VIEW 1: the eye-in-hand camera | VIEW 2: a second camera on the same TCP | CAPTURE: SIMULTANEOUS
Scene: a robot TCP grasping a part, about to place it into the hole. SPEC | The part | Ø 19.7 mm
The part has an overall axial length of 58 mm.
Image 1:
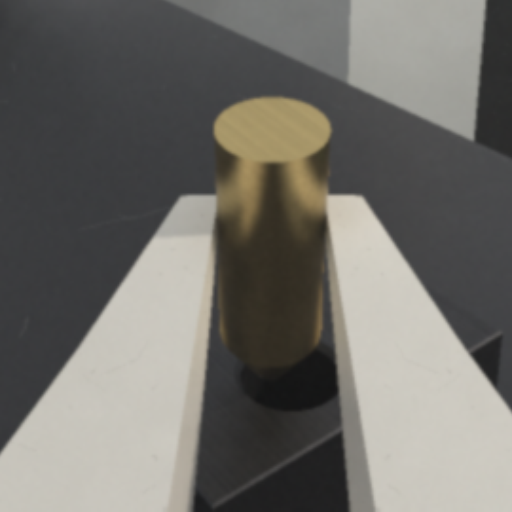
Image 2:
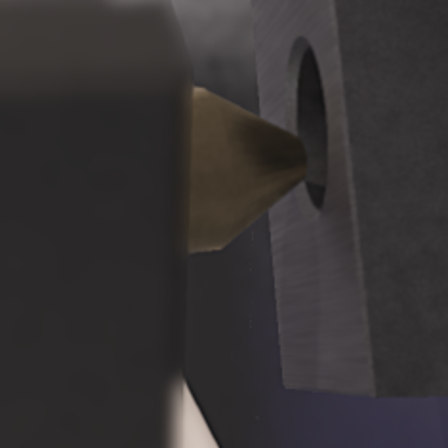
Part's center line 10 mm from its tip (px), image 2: (220, 166)

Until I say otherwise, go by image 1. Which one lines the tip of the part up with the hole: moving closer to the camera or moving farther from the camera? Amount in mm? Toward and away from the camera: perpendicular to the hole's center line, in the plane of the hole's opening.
Farther, 0.2 mm
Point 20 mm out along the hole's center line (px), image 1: (291, 286)
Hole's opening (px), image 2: (304, 127)
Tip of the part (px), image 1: (270, 369)
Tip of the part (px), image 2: (298, 158)
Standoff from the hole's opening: 0.6 mm
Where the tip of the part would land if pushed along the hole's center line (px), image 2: (303, 158)
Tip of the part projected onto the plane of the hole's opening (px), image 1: (270, 371)
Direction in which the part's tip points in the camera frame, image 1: [-0.01, 0.88, 0.48]
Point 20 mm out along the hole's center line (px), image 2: (142, 131)
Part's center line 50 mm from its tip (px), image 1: (271, 167)

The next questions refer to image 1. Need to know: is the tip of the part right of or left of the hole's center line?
Left
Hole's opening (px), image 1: (290, 371)

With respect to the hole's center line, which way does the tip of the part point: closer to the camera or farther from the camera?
Farther

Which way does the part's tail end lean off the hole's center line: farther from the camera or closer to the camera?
Closer

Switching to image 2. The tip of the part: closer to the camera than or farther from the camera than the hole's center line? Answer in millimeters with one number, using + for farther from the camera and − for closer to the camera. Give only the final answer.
+1.8

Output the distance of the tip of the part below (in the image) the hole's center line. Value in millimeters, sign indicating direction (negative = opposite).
+3.7

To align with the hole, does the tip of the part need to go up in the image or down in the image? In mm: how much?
Up, 3.7 mm
